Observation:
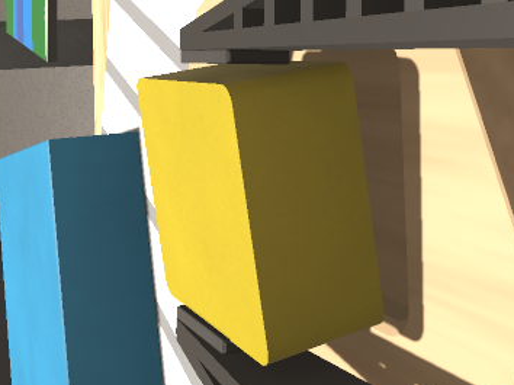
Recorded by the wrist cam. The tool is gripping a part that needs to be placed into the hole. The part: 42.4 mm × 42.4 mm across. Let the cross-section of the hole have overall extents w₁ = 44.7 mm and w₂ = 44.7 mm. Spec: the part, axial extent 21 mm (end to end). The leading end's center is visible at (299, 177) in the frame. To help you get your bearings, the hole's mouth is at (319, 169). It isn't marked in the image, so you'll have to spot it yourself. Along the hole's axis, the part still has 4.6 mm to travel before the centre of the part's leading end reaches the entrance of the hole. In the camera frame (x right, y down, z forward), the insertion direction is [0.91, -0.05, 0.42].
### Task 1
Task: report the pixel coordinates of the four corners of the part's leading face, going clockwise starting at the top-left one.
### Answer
(231, 60), (350, 61), (386, 329), (261, 263)
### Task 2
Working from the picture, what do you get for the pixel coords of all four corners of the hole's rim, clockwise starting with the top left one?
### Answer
(257, 48), (390, 45), (401, 330), (266, 262)
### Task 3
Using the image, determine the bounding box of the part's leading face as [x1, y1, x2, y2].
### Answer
[231, 60, 386, 329]
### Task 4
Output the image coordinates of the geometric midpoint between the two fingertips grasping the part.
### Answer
(207, 182)
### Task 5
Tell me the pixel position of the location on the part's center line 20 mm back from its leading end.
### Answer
(198, 203)
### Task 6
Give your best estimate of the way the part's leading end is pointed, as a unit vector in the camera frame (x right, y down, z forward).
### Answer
[0.90, -0.16, 0.41]
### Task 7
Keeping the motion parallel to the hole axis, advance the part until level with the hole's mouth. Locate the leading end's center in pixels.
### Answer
(320, 174)
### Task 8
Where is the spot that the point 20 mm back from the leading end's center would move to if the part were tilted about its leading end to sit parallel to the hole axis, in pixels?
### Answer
(197, 190)
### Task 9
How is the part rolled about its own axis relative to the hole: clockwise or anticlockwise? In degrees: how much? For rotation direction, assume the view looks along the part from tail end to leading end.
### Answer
0°
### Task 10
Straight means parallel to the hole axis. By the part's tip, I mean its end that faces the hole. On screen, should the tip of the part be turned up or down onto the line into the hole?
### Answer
down
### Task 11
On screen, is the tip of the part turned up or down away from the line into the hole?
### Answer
up
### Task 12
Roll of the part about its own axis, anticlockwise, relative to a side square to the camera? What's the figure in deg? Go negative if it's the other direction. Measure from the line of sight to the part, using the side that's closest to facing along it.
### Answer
-15
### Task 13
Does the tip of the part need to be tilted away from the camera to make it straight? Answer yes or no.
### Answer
yes
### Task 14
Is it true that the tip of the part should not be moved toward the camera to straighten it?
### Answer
Yes
